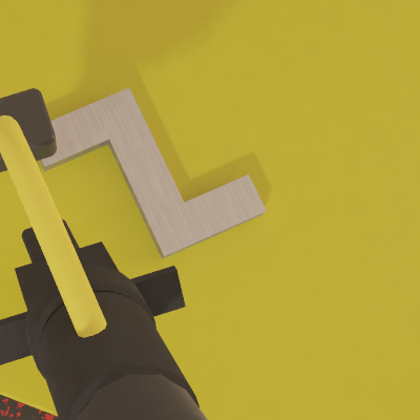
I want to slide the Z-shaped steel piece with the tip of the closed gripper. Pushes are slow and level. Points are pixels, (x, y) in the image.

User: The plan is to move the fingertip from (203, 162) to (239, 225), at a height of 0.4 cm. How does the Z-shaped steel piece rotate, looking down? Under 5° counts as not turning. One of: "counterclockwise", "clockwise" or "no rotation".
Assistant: clockwise
